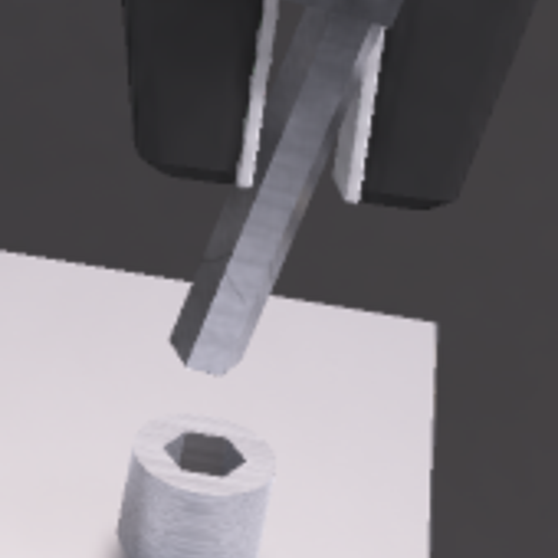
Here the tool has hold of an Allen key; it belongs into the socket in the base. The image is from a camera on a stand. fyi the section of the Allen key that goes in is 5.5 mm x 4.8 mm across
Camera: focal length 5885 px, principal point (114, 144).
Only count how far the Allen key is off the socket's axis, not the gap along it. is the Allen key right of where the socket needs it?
no
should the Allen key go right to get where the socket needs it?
yes
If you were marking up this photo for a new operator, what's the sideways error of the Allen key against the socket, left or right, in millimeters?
Left, 1 mm
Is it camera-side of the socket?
Yes.
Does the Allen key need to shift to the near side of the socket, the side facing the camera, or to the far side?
far
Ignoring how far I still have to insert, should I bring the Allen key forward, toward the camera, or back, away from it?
I should bring it back.
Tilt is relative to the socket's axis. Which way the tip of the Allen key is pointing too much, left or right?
It points too much to the left.
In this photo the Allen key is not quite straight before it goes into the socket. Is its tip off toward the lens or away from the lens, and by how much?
Away from the lens, 8°
